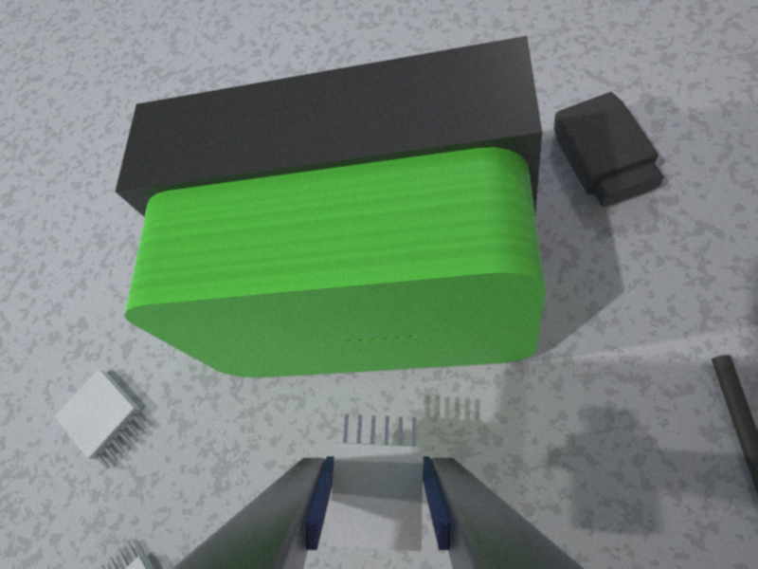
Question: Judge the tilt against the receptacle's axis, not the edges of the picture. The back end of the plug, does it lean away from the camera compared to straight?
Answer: Yes
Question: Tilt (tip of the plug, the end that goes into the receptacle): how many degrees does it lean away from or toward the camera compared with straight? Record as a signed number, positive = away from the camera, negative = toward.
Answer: -2°
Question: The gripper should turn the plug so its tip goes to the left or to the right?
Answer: So the tip goes to the left.
